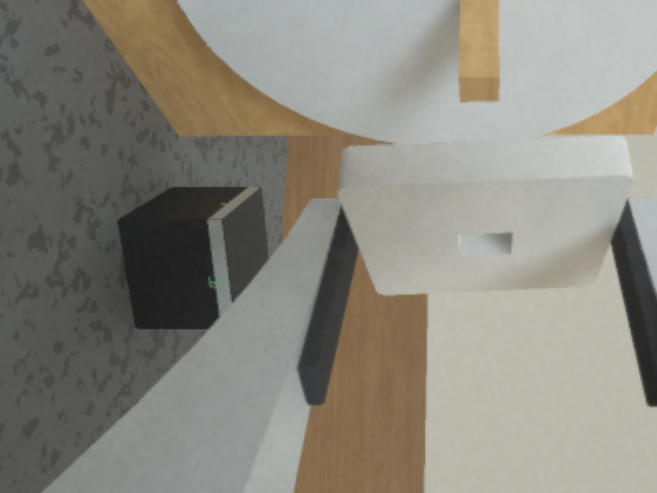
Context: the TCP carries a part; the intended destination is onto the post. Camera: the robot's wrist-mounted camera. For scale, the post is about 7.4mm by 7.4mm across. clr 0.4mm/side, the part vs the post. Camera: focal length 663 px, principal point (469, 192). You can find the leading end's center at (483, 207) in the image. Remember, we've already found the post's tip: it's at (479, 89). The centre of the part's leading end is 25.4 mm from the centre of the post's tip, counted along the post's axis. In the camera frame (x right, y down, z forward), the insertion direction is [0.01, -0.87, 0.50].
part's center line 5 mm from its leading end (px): (485, 235)
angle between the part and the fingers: 23°
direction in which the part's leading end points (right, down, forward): [-0.04, -0.87, 0.49]
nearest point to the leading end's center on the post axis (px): (478, 212)
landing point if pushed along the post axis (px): (483, 84)
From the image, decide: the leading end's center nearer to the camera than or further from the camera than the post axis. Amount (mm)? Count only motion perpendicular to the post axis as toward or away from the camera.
1.5 mm nearer
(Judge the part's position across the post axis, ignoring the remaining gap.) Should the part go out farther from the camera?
Yes
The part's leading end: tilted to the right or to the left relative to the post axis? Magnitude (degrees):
3° left
